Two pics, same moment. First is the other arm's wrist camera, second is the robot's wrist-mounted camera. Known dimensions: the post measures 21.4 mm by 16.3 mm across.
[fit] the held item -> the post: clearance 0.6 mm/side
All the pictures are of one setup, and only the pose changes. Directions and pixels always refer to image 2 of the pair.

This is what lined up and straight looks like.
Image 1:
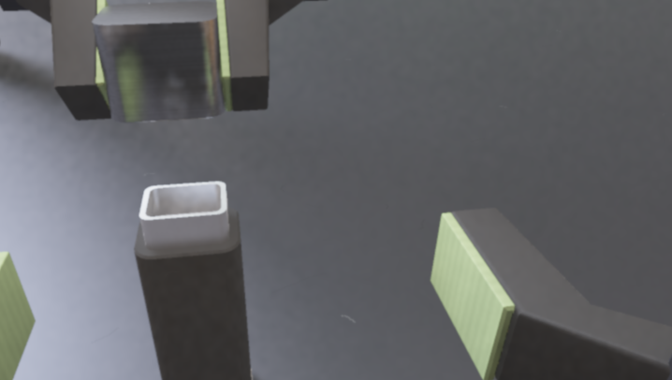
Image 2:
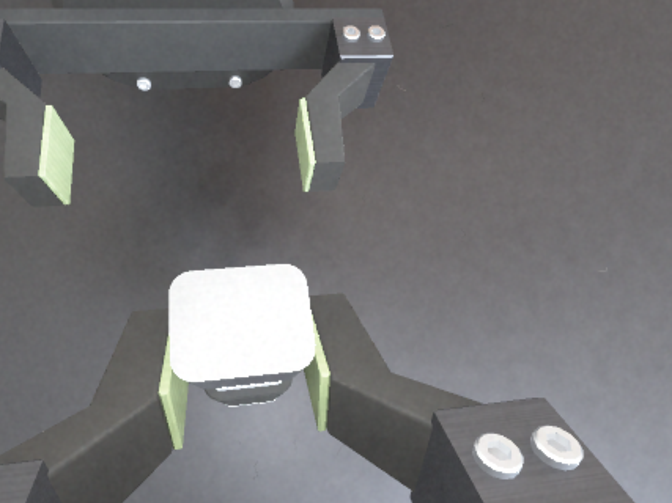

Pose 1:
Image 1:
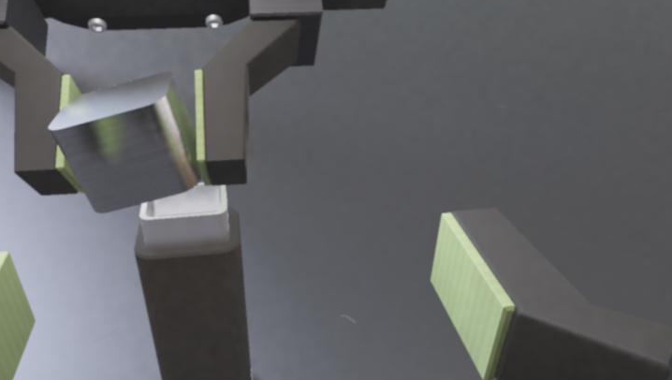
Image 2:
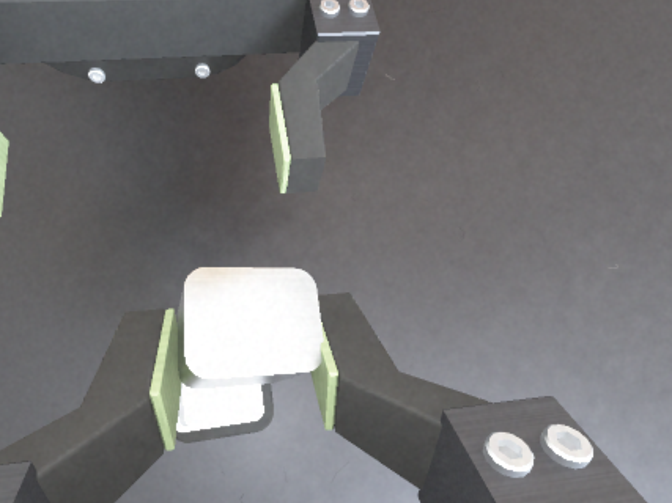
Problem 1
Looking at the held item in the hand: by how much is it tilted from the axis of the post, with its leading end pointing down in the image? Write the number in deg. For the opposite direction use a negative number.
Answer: 1.3

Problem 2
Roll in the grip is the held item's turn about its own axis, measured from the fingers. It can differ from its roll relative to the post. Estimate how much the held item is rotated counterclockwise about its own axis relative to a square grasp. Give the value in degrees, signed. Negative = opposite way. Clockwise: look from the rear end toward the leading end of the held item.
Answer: -0.7

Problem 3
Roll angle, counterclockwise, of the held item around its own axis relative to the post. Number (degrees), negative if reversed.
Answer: -2.6

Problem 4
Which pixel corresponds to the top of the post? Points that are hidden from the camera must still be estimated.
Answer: [216, 391]

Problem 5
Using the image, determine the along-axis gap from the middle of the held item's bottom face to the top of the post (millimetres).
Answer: 11.4 mm

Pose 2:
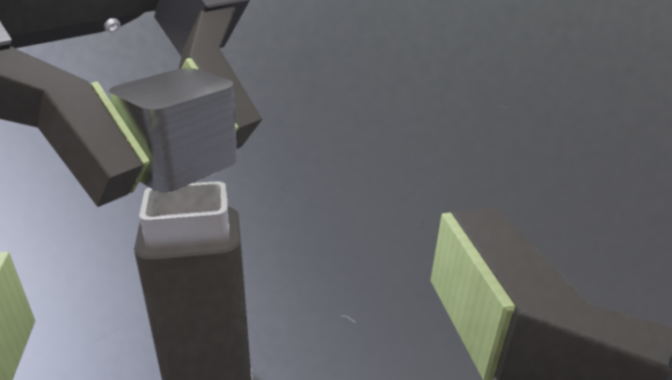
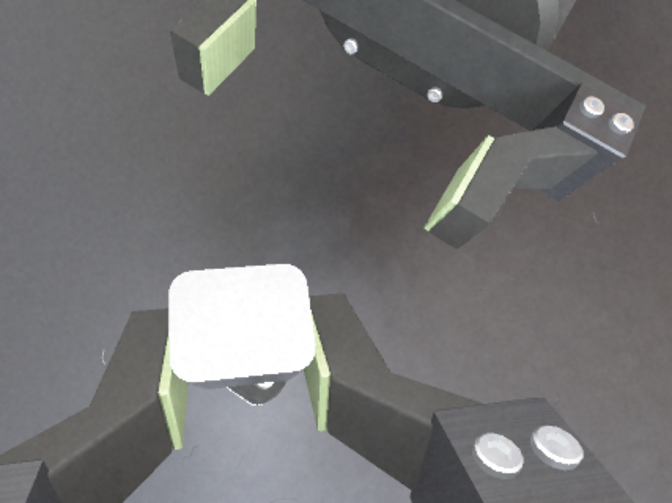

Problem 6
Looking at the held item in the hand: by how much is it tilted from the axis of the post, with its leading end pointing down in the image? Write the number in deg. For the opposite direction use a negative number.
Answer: 0.4

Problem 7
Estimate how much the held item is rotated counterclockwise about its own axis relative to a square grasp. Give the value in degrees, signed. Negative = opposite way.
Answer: 0.0

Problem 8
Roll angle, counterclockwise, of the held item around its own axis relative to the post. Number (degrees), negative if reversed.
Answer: 39.4

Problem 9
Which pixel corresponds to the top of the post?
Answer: [250, 338]

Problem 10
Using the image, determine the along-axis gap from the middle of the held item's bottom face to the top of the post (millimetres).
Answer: 8.8 mm

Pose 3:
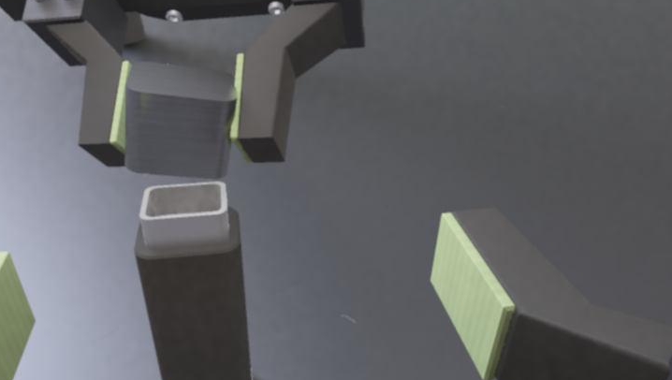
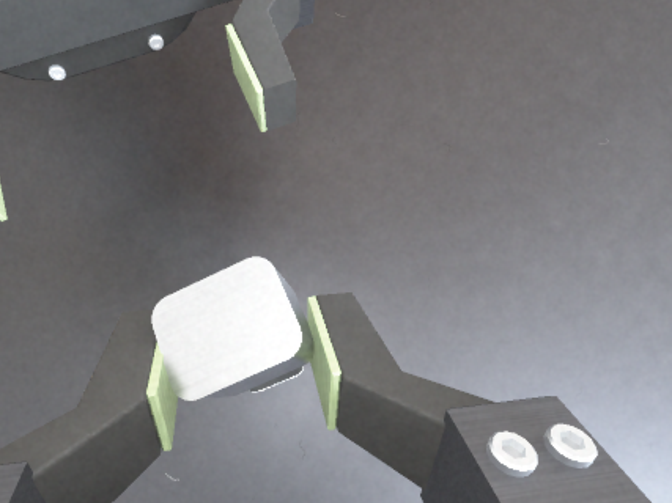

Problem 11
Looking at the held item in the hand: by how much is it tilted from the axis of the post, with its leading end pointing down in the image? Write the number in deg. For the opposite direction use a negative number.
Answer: -2.4

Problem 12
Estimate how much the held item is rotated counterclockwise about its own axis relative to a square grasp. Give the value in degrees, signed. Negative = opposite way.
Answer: 16.4

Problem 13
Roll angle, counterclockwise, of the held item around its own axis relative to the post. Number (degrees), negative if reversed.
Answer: 0.6

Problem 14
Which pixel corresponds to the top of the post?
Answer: [250, 328]

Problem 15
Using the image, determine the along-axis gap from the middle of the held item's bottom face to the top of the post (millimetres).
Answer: 10.0 mm

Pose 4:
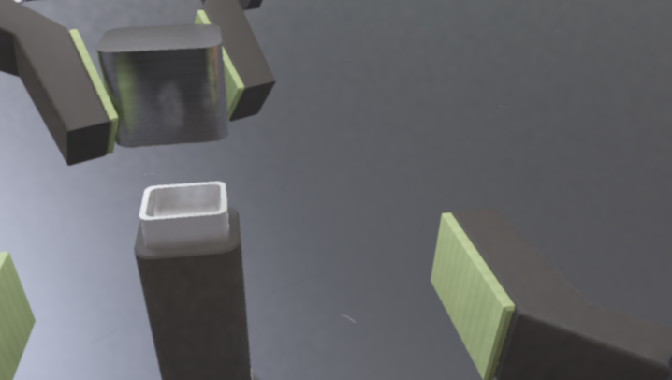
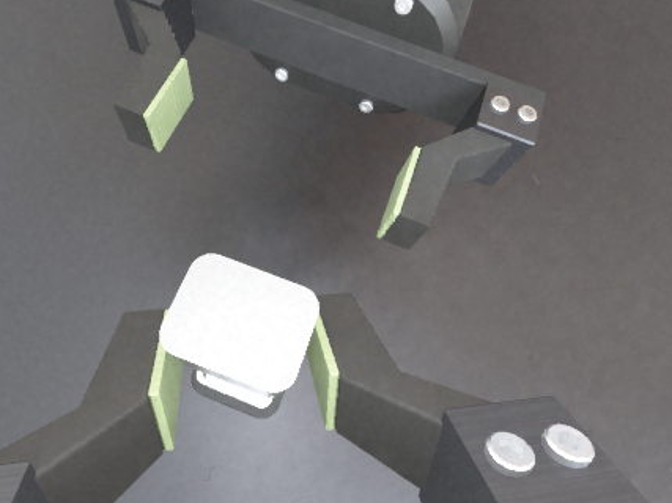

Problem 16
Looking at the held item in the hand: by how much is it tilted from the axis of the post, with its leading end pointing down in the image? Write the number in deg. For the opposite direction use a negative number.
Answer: 0.0

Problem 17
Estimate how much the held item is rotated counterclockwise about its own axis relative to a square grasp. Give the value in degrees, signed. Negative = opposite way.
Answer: -26.7

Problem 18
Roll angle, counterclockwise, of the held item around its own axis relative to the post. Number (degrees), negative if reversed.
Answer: 1.2

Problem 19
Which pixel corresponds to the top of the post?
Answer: [242, 366]

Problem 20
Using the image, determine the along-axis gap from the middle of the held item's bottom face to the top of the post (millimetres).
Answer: 21.9 mm
